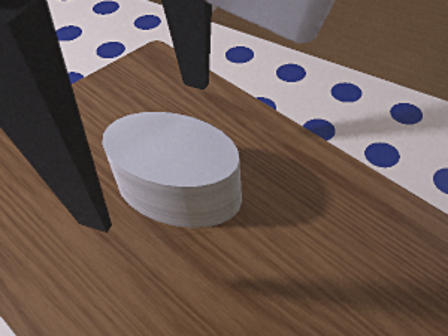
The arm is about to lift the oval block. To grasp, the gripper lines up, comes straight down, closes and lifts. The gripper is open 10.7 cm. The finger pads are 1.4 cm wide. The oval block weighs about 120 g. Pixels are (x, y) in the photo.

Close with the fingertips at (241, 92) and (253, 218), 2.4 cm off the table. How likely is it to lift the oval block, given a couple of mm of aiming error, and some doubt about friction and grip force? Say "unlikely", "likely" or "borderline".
unlikely
